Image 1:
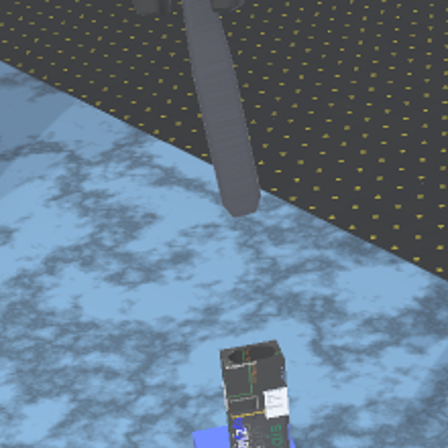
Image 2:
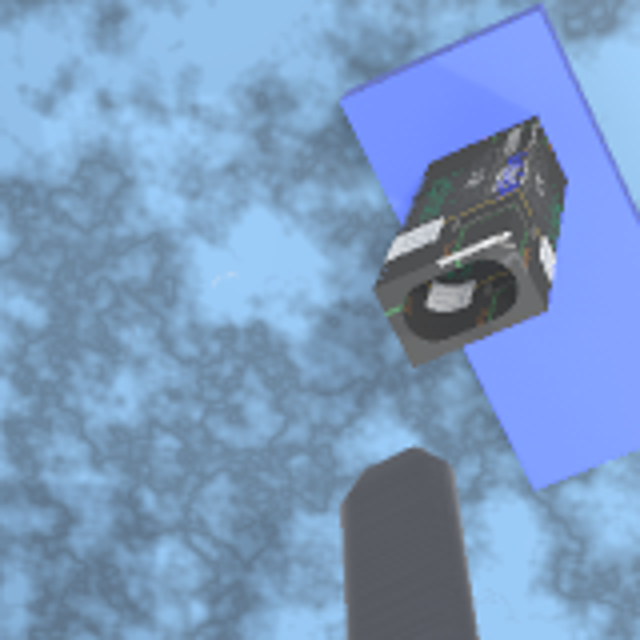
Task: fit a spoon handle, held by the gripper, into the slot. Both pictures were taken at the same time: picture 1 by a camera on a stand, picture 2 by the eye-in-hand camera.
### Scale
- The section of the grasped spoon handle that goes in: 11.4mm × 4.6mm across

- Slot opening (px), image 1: (251, 353)
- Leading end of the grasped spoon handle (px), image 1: (244, 214)
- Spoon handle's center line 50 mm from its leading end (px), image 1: (205, 33)
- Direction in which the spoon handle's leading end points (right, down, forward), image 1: [0.20, 0.89, 0.40]
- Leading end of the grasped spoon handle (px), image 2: (394, 468)
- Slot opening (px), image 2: (460, 300)
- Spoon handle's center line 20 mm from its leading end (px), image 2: (408, 606)
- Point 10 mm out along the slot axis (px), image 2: (451, 329)
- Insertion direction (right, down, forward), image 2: [0.07, -0.31, 0.95]
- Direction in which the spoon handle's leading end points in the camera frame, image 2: [-0.12, -0.50, 0.86]
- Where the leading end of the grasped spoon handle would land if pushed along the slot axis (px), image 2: (446, 306)
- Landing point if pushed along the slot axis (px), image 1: (257, 352)
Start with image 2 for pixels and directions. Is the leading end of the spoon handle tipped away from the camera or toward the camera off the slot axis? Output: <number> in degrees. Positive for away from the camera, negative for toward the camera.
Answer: -8.2
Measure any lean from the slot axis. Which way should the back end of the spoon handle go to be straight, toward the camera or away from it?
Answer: Toward the camera, by 8.2°.
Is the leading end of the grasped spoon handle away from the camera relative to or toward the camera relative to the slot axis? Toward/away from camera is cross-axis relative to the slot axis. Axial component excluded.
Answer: Away
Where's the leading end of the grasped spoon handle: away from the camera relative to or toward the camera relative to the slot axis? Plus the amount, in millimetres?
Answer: Away, 1.2 mm
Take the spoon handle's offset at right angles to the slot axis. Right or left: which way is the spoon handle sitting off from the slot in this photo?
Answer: left
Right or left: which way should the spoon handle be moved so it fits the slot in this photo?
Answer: right
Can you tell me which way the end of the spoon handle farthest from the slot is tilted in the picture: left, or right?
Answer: Right
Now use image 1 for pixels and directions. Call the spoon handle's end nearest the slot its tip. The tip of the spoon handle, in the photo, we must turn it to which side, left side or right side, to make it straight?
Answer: left
